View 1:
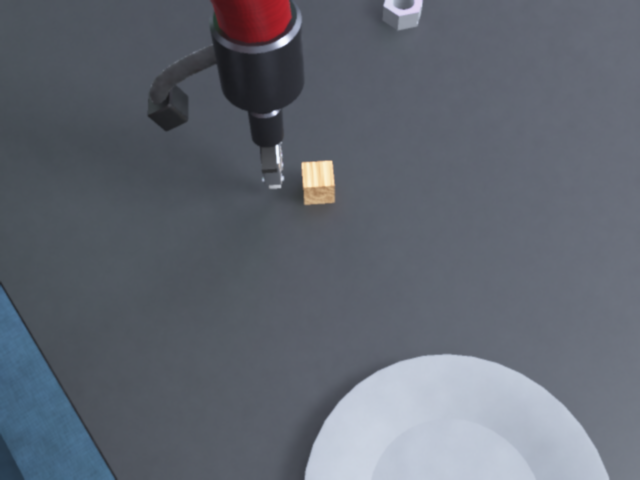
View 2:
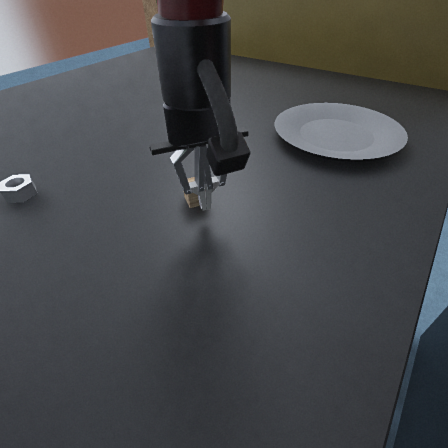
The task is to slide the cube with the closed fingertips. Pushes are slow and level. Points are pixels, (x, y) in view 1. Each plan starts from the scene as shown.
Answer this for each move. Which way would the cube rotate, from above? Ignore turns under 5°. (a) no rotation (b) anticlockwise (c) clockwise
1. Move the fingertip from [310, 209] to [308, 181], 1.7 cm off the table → c
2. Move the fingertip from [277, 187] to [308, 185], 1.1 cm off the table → a
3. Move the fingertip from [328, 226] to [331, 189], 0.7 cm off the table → b
